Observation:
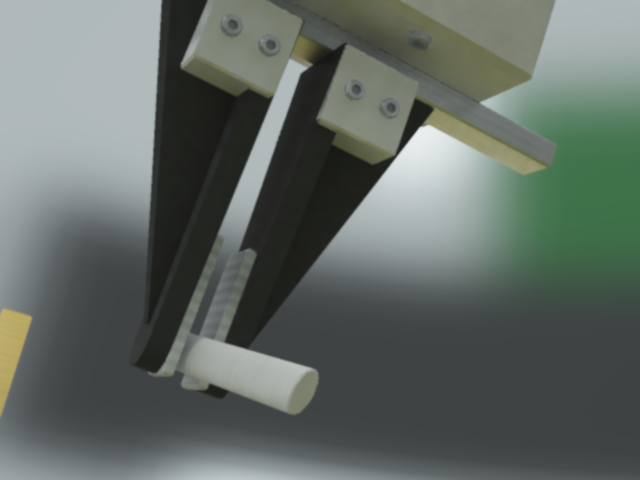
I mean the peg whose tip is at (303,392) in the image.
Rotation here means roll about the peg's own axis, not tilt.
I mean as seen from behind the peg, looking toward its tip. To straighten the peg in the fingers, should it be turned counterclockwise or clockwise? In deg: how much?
9 deg clockwise
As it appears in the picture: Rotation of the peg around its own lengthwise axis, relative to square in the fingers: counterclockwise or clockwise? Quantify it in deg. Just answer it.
9 deg clockwise
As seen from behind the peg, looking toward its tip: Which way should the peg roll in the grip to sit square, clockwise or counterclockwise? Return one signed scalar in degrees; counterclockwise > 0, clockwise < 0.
-9
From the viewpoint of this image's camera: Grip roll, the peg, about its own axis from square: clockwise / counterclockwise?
clockwise
